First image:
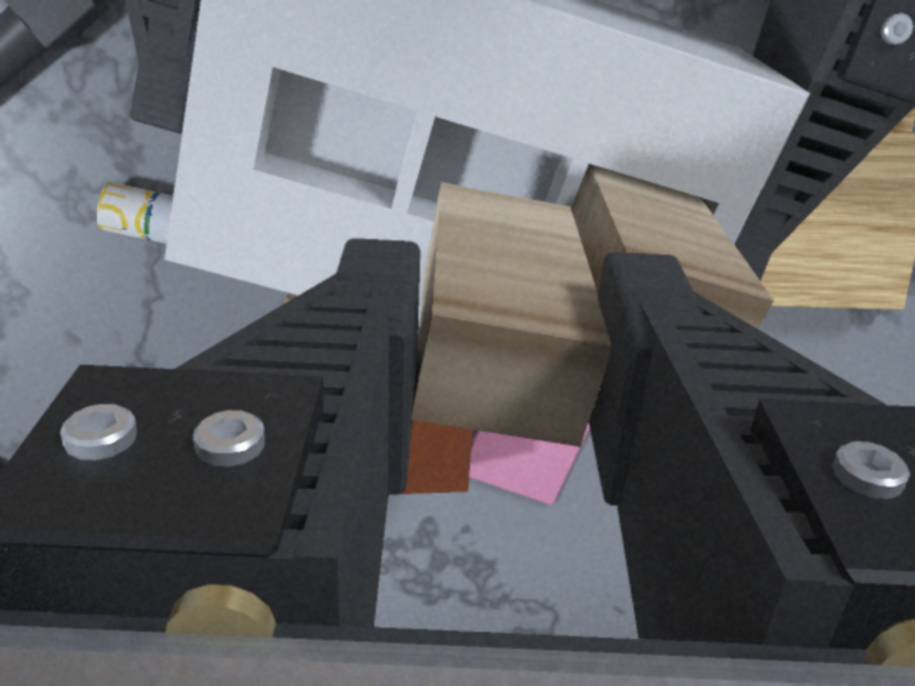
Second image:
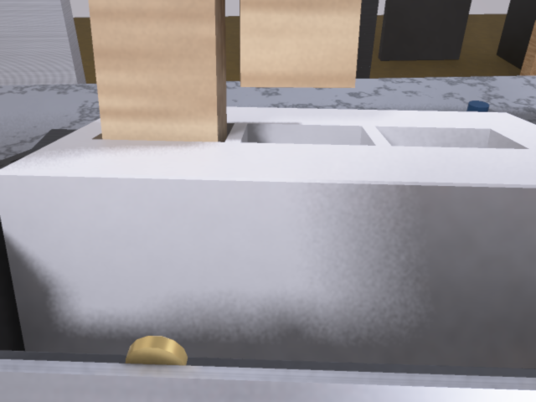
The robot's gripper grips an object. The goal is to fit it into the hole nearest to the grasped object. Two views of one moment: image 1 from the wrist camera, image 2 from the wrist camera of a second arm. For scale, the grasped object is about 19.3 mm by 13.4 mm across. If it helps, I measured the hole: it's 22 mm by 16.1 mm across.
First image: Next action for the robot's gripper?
Roll the object 6° clockwise, as seen from its rear end. Move the object 0.5 cm closer to the camera. Then slide it straight in.
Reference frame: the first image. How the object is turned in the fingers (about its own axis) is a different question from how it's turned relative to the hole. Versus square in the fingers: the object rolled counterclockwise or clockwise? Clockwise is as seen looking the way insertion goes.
clockwise
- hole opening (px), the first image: (488, 186)
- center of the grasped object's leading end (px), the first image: (496, 236)
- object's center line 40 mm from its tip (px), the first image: (509, 378)
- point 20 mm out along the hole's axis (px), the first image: (492, 235)
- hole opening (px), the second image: (306, 133)
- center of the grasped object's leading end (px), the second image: (293, 82)
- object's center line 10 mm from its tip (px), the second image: (295, 24)
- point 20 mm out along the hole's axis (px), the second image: (311, 13)
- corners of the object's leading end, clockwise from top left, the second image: (239, 78), (338, 79), (354, 88), (240, 87)
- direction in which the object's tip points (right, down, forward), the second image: [-0.02, 0.94, 0.34]
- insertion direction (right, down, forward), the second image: [-0.02, 0.94, 0.34]
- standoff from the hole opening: 0.8 cm
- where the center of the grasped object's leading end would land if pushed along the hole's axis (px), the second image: (292, 128)
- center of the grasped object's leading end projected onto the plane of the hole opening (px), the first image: (494, 216)
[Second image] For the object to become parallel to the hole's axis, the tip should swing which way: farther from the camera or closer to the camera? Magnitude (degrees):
0°
